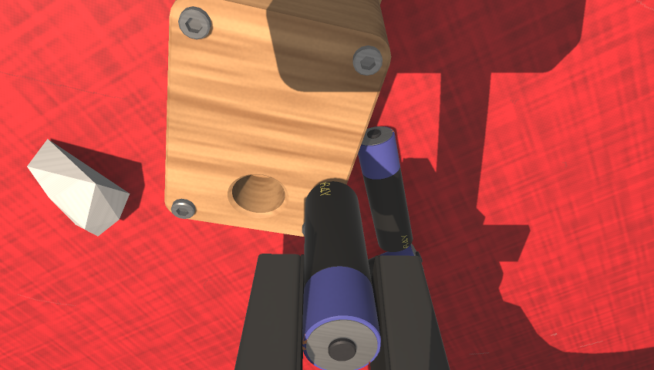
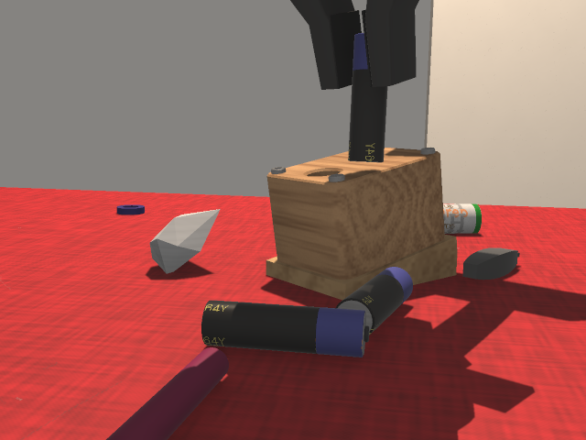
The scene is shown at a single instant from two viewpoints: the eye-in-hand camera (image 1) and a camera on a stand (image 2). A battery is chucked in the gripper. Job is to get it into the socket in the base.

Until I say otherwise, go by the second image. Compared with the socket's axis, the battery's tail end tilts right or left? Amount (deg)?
right, 8°

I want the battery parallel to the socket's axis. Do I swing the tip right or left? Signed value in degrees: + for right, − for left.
8

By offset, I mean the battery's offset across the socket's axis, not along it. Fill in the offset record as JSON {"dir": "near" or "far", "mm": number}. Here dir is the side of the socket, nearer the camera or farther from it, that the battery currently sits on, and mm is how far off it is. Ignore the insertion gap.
{"dir": "near", "mm": 10.1}

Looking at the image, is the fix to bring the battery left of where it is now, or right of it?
The fix is to bring it left.

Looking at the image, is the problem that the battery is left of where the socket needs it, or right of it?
It's right of it.

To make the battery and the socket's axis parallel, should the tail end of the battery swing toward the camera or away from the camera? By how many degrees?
toward, 11°
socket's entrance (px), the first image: [258, 197]
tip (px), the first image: [331, 203]
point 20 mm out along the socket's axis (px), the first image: [250, 252]
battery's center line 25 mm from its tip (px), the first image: [335, 261]
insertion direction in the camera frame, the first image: [-0.01, -0.67, 0.74]
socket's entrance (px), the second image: [323, 172]
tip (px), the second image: [365, 161]
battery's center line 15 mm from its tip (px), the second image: [367, 124]
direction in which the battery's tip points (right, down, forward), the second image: [-0.04, 0.99, 0.09]
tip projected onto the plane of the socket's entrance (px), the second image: [366, 172]
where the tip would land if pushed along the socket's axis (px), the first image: [331, 192]
